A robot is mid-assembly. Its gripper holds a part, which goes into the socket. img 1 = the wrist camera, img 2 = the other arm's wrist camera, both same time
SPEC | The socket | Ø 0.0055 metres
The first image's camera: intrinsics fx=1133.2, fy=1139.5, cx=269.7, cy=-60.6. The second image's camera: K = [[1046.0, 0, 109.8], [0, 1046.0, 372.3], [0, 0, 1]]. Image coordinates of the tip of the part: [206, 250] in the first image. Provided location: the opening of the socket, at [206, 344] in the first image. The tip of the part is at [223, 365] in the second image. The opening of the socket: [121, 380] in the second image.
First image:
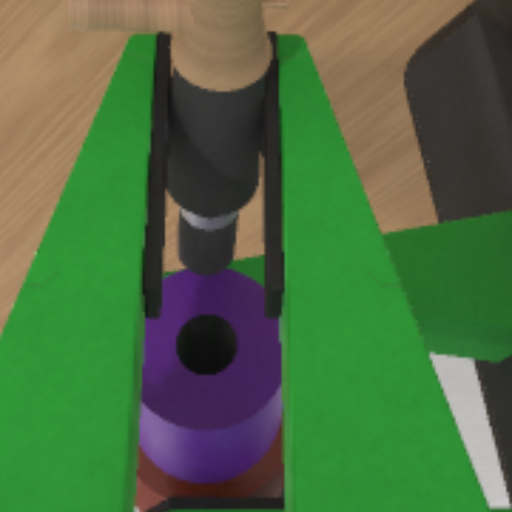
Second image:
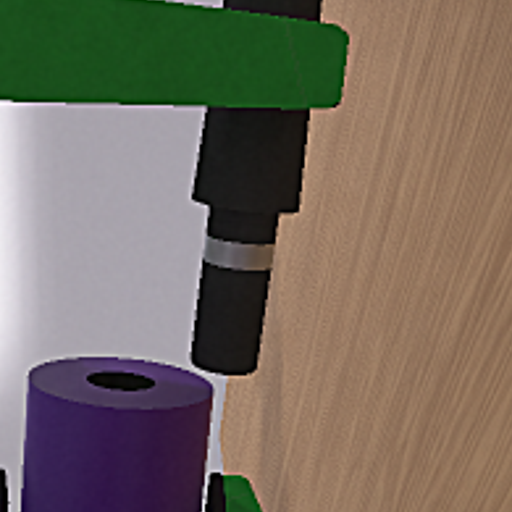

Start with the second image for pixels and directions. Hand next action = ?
Tilt the part's rear end 2 deg further from the camera, pivoting on its leading end. Move the part 7.9 mm to the left. Then push it straight in.
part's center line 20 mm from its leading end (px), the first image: [215, 123]
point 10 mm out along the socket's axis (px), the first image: [207, 293]
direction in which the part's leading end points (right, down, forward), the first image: [-0.08, 0.70, 0.71]
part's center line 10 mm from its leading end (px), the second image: [240, 239]
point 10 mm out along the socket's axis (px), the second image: [130, 255]
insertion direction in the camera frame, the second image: [-0.07, 0.96, 0.26]
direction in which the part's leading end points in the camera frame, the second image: [-0.10, 0.95, 0.30]
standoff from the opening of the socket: 2.0 mm
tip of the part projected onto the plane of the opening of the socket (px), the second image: [220, 390]
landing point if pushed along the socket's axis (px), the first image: [206, 260]
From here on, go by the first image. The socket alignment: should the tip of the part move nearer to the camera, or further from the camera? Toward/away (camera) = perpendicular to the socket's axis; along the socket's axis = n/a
nearer
